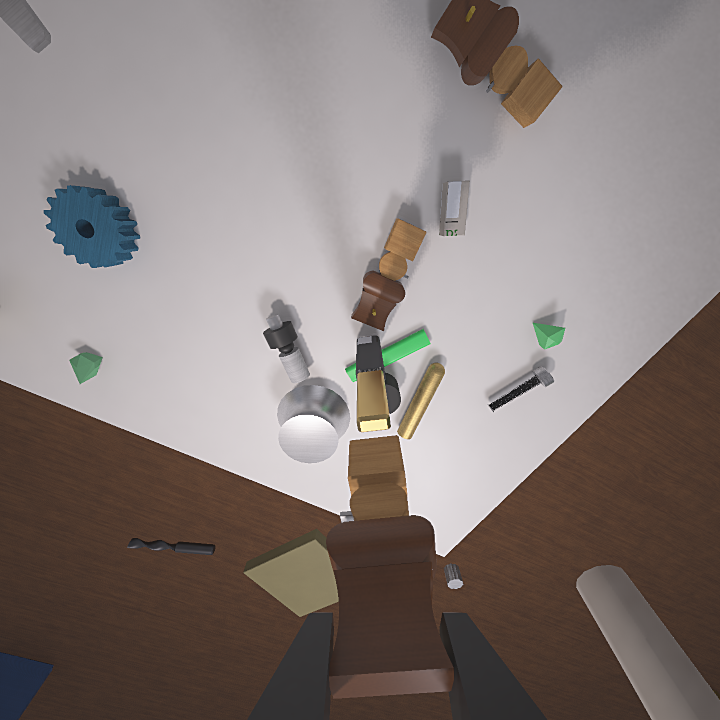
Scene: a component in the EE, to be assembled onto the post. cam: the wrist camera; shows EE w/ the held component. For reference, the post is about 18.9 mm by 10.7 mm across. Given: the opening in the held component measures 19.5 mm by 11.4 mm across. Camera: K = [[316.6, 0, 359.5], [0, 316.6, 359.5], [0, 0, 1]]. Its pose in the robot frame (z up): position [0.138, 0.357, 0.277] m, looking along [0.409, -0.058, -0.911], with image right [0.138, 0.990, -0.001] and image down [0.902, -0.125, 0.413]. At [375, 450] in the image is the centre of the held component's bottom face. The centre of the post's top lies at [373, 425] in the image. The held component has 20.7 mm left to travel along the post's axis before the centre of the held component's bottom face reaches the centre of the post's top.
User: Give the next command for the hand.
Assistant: It's lined up and straight, so slide it straight on.
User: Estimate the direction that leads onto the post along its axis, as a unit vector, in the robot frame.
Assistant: [0.00, 0.00, -1.00]
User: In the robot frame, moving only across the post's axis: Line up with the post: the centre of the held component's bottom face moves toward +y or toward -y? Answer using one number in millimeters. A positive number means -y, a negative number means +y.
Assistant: 0
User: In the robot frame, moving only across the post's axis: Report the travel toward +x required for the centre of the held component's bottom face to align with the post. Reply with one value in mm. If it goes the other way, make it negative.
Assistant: 0
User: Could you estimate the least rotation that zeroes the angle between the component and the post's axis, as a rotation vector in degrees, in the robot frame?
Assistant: [0, 0, 0]
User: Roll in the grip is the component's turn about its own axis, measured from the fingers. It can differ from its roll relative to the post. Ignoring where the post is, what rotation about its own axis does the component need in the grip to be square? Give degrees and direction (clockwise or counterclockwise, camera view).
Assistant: 8° clockwise
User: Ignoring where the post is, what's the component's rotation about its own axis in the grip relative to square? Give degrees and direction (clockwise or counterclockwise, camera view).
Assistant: 8° counterclockwise
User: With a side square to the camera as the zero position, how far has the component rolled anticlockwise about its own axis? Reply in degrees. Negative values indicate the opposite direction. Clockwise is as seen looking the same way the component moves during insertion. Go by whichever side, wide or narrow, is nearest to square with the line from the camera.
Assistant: 4
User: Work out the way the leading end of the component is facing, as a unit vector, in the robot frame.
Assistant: [0.00, 0.00, -1.00]
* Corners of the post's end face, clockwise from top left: [359, 422], [386, 418], [387, 428], [361, 431]
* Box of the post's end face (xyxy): [359, 418, 387, 431]
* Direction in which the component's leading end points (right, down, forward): [0.00, -0.42, 0.91]
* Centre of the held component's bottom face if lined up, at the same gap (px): [375, 450]
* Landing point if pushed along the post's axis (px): [374, 425]
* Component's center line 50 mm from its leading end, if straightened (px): [381, 545]
